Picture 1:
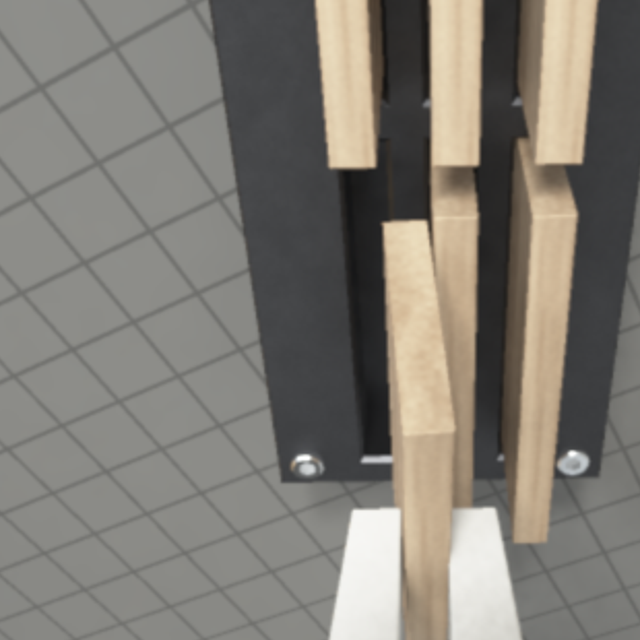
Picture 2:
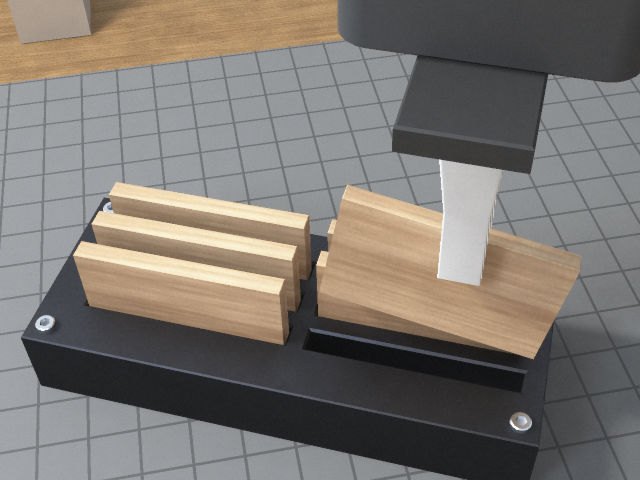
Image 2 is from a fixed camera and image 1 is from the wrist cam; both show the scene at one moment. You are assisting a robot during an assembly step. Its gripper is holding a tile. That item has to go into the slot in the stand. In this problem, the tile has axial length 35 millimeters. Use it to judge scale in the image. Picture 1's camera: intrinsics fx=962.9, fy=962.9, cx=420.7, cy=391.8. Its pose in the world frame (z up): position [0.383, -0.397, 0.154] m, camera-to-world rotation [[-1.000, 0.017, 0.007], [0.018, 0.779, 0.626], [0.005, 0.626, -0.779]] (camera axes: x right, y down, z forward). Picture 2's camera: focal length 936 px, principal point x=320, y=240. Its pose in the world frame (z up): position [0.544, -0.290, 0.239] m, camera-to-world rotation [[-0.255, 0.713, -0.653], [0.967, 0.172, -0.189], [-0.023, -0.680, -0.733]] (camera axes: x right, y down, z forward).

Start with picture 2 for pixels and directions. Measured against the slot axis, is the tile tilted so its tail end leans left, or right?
Right

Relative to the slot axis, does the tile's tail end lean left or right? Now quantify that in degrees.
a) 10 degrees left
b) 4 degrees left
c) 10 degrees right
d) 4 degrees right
c

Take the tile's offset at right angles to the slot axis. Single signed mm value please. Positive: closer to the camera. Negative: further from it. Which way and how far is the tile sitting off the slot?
-5.3

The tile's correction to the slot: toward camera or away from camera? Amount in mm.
Toward camera, 5.3 mm.

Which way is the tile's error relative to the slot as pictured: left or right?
Right

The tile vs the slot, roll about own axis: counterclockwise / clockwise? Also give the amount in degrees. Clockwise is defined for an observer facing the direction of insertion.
0 degrees

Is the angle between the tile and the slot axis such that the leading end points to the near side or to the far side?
Near side

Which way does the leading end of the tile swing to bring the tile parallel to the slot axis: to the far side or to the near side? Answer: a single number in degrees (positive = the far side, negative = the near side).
3
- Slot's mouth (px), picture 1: x=373, y=320
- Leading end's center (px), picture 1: x=407, y=376
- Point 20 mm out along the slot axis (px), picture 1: x=369, y=398
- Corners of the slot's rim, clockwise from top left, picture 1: x=340, y=143, x=386, y=143, x=399, y=459, x=364, y=459
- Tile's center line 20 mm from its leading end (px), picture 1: x=418, y=482
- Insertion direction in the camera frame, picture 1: [0.00, -0.63, 0.78]
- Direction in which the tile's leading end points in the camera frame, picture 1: [-0.08, -0.75, 0.66]
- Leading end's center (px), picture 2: x=426, y=318
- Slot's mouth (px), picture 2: x=413, y=359
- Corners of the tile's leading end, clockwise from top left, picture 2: x=324, y=278, x=535, y=344, x=533, y=359, x=318, y=292
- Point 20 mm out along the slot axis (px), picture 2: x=417, y=315
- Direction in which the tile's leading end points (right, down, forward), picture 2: [-0.16, 0.69, 0.70]
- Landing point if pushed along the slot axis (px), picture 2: x=424, y=345
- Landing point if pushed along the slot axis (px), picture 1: x=408, y=330

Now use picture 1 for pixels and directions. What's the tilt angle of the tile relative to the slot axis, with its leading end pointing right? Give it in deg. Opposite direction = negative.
-5

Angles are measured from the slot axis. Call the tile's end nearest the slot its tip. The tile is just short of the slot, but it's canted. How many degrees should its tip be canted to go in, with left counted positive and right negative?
-5°
